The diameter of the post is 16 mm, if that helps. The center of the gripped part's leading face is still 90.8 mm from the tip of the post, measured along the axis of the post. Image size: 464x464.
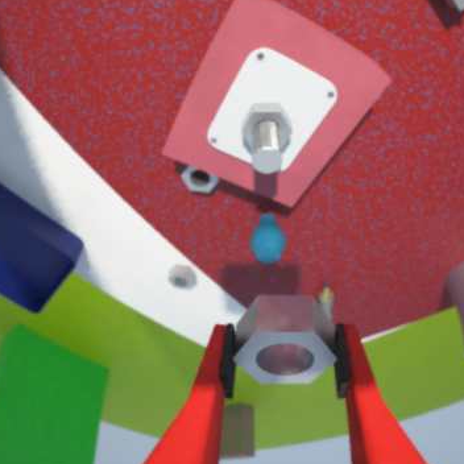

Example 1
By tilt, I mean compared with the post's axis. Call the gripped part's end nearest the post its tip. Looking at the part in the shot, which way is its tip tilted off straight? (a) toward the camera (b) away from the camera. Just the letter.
b
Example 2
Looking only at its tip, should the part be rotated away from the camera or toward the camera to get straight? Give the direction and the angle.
Toward the camera, 11°
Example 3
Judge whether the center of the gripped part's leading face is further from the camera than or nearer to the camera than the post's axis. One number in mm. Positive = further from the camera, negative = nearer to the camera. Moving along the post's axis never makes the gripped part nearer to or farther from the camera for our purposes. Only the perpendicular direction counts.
-2.0
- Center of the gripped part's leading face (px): (284, 324)
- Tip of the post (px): (266, 161)
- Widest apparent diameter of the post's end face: 29 px
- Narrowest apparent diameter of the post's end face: 24 px
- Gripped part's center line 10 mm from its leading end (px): (284, 350)
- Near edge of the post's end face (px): (266, 148)
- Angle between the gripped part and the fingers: 0 degrees
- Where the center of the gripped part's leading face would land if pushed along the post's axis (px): (276, 157)
